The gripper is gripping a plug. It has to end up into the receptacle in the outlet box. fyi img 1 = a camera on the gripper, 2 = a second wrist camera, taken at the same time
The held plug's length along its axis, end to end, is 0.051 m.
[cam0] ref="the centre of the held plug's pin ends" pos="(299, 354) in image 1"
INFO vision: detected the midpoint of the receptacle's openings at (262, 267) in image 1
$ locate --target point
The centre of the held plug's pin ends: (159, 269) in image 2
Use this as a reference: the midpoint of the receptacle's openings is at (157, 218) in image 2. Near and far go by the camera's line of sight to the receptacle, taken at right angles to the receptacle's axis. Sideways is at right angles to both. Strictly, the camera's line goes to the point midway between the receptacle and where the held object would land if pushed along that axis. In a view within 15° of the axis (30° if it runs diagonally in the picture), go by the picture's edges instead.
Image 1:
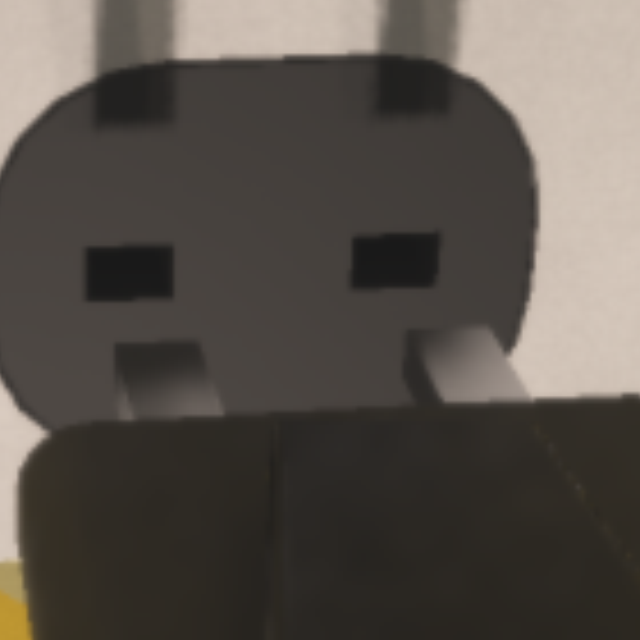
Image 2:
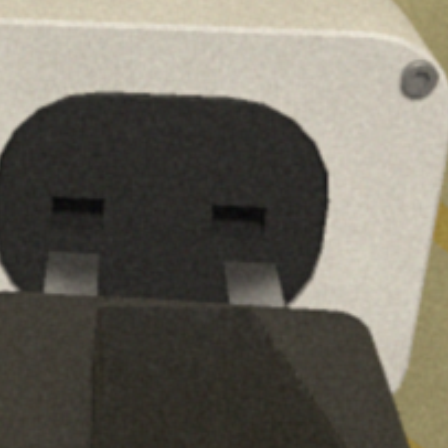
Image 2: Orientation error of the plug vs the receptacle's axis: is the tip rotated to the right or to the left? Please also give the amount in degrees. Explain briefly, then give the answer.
Tip at (159, 269)
10 mm back along its center line: (161, 309)
If it were straight, that would be at (161, 309)
The difference has a component of 0.0 px to the right
At about 8.41 px/mm, that's 0.0 / 8.41 = 0.0 mm
Its tail end leans asin(0.0 / 10) = 0° that way
Answer: 0°
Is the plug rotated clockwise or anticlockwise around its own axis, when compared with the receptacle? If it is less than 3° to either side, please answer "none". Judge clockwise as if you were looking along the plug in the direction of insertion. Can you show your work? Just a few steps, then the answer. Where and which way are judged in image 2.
Across its tip, its midline runs from (48, 263) to (272, 276)
Matched to the receptacle, that would run from (48, 263) to (272, 276)
So it's rolled about 0°
Answer: none
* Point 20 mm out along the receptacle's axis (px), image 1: (314, 389)
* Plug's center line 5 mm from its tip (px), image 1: (313, 388)
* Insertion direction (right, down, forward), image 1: [-0.10, -0.43, 0.90]
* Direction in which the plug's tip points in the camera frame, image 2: [0.11, -0.43, 0.90]
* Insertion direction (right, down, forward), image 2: [0.11, -0.43, 0.90]
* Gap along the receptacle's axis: 14.7 mm
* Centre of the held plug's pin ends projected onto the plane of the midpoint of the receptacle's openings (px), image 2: (157, 218)
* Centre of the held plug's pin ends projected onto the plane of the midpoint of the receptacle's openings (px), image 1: (262, 267)
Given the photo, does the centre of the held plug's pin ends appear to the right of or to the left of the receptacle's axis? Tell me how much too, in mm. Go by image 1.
0.0 mm
